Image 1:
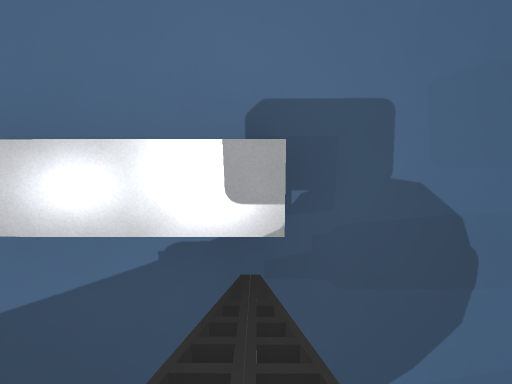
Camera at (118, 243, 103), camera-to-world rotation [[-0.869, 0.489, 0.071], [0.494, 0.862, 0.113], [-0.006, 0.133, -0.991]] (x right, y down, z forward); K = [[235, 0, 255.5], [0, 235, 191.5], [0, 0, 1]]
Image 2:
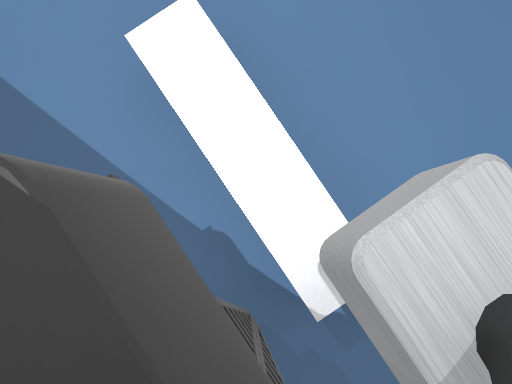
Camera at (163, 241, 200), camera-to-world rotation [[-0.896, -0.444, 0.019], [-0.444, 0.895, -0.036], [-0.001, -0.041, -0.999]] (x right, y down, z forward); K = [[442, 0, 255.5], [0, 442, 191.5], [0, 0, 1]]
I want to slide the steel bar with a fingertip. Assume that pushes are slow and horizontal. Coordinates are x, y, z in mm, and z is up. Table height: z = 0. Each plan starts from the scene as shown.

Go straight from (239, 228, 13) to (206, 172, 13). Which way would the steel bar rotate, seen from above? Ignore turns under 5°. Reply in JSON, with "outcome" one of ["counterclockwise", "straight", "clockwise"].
{"outcome": "clockwise"}

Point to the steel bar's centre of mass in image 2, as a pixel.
(253, 158)

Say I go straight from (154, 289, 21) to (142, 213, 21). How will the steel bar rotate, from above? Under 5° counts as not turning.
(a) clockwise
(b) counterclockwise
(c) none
b

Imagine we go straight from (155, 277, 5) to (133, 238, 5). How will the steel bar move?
It slides, and turns counterclockwise by about 20° (seen from above).

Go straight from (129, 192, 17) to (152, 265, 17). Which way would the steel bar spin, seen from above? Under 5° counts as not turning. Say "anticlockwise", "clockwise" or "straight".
clockwise

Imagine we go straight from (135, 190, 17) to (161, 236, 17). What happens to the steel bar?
It slides, and turns clockwise by about 20° (seen from above).

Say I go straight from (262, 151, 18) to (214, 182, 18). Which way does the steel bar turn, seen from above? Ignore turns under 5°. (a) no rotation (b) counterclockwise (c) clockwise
a

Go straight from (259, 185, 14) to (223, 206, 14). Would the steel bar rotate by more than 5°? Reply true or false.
false

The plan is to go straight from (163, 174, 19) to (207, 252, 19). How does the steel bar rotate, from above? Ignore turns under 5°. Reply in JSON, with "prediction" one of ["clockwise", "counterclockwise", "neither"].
{"prediction": "counterclockwise"}

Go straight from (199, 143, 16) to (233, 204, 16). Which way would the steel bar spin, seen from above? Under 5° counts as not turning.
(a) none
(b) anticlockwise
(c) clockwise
b

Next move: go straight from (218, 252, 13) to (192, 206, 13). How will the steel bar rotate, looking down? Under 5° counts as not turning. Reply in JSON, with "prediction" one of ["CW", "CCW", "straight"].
{"prediction": "CW"}

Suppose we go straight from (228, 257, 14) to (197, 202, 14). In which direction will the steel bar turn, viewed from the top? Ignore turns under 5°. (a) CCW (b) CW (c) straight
b
